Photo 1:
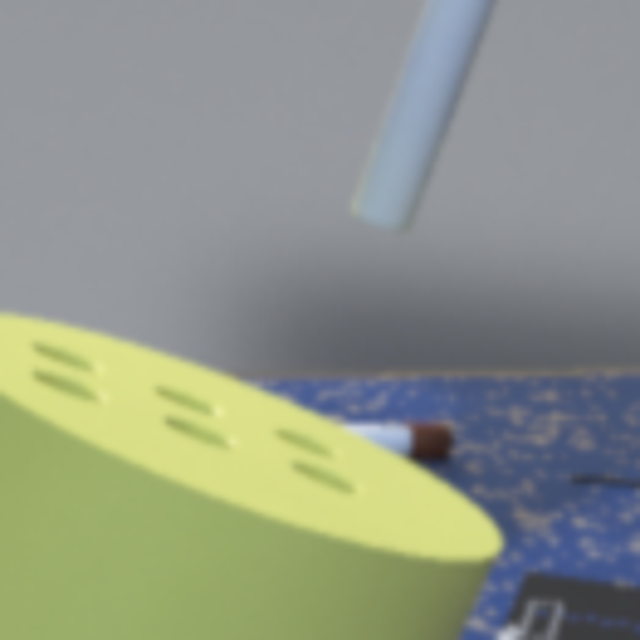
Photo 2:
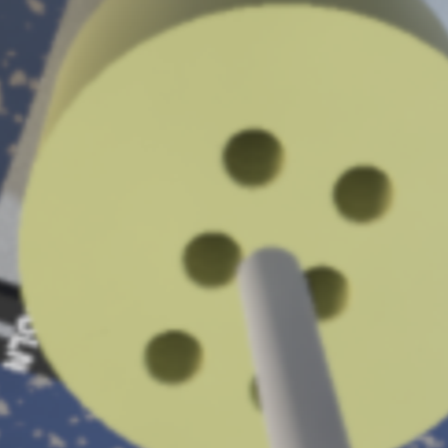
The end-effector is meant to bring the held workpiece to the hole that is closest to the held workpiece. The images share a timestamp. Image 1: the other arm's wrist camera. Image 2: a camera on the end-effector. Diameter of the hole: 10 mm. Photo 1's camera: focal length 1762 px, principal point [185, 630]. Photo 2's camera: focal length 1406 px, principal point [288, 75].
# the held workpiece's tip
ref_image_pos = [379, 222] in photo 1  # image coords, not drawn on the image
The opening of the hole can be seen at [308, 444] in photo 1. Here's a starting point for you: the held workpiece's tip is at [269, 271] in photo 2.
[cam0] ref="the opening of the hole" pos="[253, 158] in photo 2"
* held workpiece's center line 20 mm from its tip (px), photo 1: [431, 81]
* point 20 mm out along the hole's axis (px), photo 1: [360, 316]
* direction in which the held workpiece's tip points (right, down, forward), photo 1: [-0.31, 0.87, 0.39]
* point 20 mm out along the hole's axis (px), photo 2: [260, 209]
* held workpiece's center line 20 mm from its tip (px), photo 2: [289, 355]
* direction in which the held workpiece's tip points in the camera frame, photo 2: [-0.13, -0.39, 0.91]
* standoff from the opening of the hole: 33.2 mm
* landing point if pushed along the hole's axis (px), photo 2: [257, 177]
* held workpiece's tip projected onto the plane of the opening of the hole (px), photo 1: [291, 440]
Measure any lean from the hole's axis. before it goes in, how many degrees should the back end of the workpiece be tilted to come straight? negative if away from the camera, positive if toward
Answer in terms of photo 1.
-6°
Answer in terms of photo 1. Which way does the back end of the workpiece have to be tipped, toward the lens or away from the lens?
Away from the lens
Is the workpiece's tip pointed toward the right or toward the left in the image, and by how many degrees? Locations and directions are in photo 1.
Toward the right, 2°
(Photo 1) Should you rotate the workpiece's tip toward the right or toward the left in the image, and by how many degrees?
Toward the left, 2°
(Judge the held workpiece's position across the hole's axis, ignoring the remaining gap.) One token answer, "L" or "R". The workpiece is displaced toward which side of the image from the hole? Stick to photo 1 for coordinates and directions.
L
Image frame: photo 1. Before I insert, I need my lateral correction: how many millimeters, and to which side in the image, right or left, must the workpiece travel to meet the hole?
2.5 mm, right
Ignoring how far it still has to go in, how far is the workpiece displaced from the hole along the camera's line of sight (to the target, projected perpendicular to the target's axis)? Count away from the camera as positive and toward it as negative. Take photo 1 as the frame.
-2.3 mm
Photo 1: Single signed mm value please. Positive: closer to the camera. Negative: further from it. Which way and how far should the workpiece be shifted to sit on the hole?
-2.3
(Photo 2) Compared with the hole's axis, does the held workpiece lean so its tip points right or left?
left
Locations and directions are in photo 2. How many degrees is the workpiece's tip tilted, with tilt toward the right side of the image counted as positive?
-3°
